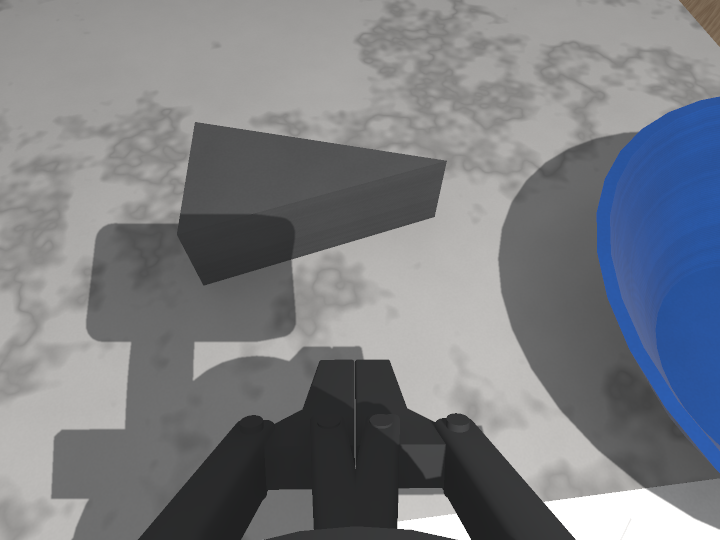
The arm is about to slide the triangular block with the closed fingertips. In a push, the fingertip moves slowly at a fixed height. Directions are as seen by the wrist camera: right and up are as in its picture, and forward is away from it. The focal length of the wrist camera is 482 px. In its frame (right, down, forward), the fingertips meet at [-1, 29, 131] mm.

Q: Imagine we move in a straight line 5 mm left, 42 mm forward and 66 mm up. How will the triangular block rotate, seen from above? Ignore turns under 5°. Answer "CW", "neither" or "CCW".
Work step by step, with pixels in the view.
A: The push goes from [354, 375] to [341, 166].
In the view, it goes mostly up.
The center of mass is at [280, 199]. Projected to the push's height, it's at [276, 179].
The push's line passes right of the center of mass.
Pushing up, right of the center of mass, turns it counterclockwise.
Answer: CCW
